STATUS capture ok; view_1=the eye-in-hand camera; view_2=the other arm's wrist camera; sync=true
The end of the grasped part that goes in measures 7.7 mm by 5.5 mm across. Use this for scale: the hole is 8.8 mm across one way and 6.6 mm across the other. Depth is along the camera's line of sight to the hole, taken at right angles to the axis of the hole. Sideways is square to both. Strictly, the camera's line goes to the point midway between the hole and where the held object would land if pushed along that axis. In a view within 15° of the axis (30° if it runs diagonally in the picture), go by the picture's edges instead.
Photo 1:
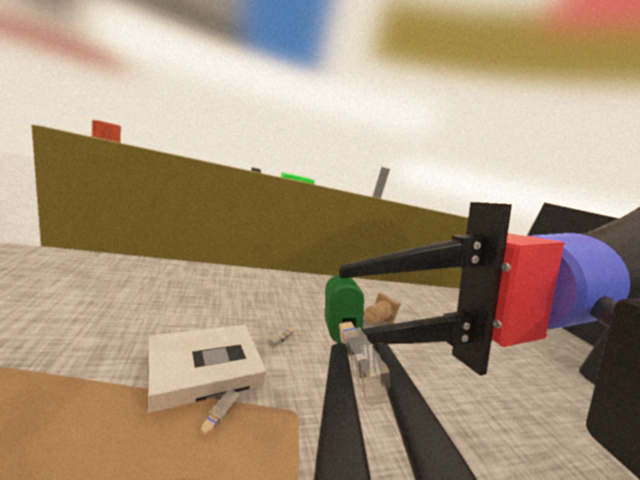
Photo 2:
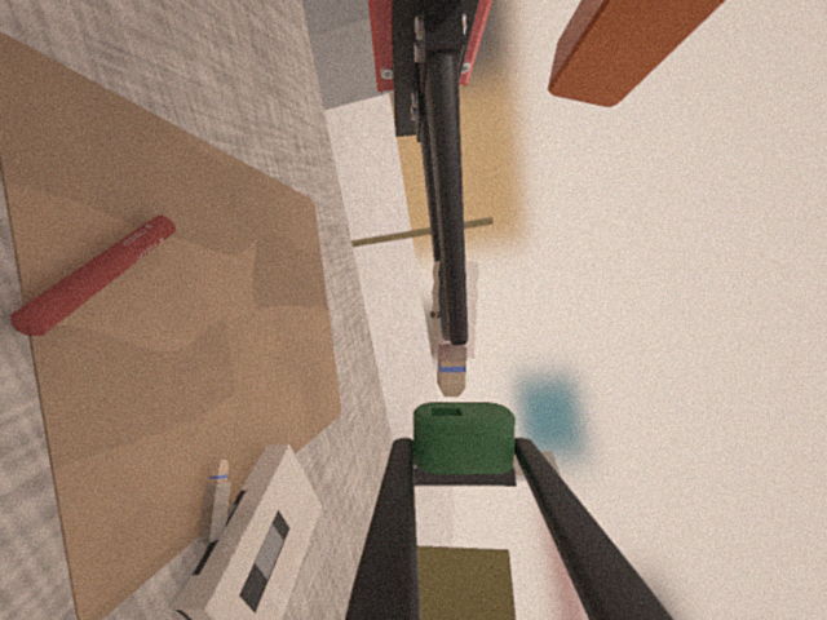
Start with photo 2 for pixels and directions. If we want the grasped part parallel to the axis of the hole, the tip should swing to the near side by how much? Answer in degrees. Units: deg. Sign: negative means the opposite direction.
4
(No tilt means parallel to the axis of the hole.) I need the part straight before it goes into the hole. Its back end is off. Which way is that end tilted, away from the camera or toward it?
Toward the camera.
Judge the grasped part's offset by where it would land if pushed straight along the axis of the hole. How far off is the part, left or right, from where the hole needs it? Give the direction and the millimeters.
1.3 mm right
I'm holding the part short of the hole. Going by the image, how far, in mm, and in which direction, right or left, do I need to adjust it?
1.3 mm, left
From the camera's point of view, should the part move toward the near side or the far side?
Toward the near side.
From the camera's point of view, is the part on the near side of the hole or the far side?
The far side.
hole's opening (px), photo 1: (349, 326)
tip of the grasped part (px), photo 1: (344, 327)
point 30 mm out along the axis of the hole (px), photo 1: (367, 366)
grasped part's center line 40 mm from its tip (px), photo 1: (378, 387)
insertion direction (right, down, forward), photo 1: [-0.10, -0.21, 0.97]
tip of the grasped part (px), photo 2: (450, 395)
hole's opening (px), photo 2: (445, 411)
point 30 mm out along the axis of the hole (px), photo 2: (447, 312)
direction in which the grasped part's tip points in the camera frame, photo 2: [-0.01, 0.98, 0.17]
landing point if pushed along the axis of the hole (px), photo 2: (450, 407)
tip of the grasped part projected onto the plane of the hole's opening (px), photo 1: (342, 323)
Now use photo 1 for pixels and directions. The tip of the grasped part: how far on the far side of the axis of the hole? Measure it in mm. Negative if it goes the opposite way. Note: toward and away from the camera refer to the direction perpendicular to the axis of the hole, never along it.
-3.0
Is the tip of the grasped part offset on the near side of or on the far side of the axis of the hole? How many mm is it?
near side, 3.0 mm
